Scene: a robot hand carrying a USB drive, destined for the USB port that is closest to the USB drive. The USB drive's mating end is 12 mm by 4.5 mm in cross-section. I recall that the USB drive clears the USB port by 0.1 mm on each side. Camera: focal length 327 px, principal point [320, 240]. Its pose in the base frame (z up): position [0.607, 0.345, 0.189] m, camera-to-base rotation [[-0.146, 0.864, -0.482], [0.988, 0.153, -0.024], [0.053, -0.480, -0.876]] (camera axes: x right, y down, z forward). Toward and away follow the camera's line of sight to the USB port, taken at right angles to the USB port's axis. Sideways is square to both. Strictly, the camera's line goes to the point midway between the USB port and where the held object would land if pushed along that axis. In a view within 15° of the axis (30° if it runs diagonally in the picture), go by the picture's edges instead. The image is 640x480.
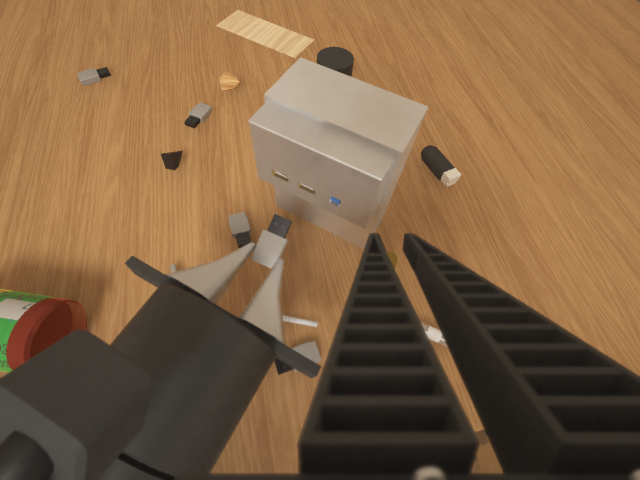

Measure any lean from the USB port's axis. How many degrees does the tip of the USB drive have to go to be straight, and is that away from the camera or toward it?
24.0°, away from the camera

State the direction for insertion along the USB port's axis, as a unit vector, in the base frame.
[-0.94, 0.34, 0.00]

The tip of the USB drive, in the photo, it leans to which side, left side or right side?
left

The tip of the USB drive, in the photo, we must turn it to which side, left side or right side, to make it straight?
right

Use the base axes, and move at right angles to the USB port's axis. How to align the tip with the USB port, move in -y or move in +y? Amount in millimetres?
+y, 1.3 mm

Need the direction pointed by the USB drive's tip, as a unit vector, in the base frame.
[-0.86, 0.25, 0.44]

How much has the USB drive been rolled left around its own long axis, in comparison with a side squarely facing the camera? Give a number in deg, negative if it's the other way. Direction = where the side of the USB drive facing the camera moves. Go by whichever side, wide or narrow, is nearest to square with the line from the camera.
+11.0
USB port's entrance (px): [307, 188]
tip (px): [283, 217]
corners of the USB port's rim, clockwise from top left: [299, 182], [314, 190], [314, 194], [299, 187]
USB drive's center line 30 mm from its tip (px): [264, 260]
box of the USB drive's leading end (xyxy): [274, 213, 292, 221]
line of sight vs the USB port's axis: 57.4°
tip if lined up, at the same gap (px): [285, 218]
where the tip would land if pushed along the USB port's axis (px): [305, 187]
